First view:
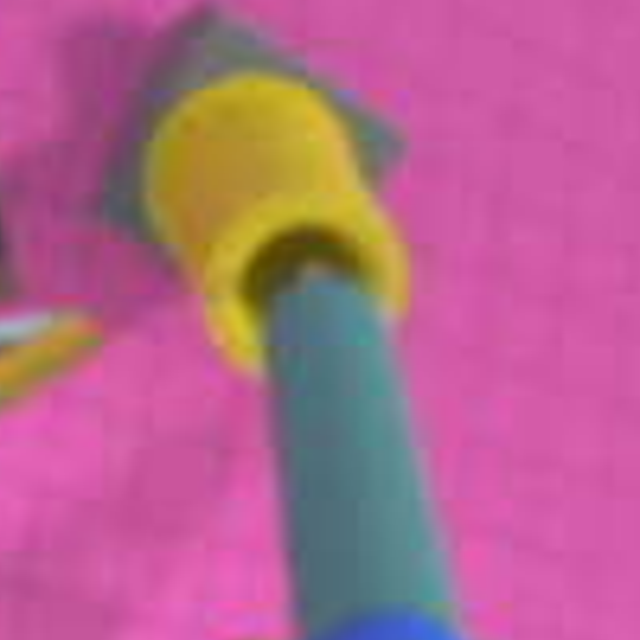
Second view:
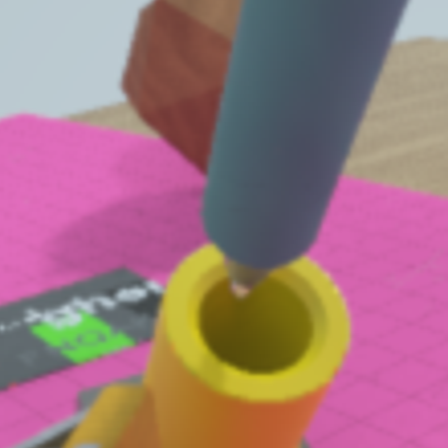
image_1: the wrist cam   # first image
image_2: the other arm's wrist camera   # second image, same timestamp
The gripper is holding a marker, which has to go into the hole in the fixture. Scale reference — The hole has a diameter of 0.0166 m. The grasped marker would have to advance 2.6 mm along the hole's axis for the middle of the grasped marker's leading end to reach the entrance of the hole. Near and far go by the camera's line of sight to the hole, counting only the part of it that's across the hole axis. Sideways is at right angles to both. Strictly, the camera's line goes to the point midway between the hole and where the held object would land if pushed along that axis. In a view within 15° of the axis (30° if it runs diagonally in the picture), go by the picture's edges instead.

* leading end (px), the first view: (311,270)
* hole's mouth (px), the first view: (304,291)
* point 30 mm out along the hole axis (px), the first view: (354,391)
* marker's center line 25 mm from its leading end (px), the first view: (326,353)
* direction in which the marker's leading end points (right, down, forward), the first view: [0.00, -0.47, 0.89]
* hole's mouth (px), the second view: (258,316)
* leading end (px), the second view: (240,290)
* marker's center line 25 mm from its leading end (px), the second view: (266,195)
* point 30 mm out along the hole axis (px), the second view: (310,184)
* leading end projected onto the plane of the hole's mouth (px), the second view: (236,300)
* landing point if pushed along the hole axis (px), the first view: (307,263)

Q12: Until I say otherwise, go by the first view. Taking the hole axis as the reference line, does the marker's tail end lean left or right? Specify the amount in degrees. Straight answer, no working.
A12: 7° left

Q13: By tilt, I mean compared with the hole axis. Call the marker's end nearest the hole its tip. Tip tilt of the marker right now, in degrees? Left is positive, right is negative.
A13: -7°

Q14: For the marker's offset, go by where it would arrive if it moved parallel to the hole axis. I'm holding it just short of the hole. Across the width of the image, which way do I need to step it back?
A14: To the left.

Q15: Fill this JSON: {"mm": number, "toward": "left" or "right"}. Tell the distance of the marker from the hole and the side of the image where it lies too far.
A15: {"mm": 2.0, "toward": "right"}

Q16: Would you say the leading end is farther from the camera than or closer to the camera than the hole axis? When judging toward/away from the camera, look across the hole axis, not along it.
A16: closer

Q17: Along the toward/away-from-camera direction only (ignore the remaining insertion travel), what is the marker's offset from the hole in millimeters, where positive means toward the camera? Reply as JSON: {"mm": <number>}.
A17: {"mm": 3.2}
